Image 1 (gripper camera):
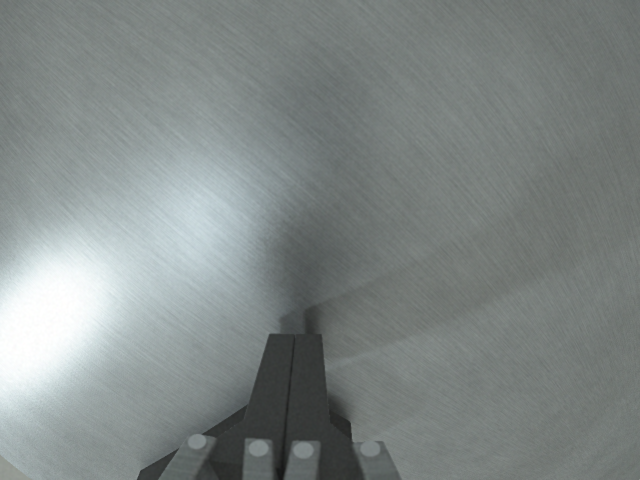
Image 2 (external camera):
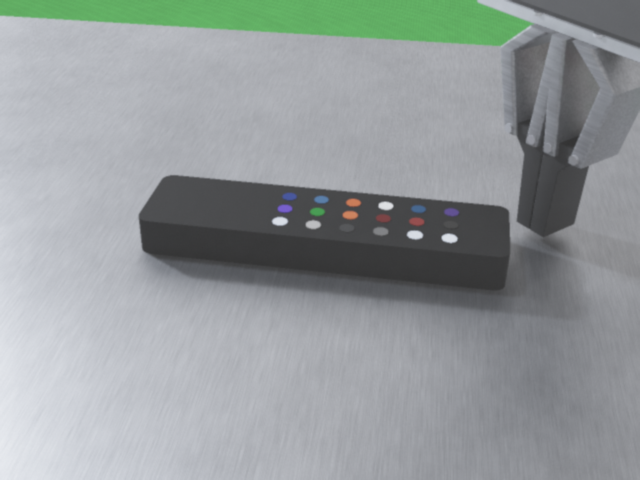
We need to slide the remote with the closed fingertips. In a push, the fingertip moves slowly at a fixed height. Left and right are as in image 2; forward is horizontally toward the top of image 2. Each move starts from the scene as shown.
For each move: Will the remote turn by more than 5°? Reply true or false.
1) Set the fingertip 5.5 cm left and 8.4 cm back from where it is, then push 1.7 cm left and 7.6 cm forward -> true
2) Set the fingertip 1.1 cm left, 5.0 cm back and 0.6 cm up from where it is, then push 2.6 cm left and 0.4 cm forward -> false
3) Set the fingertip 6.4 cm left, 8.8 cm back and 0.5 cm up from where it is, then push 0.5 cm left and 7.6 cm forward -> true
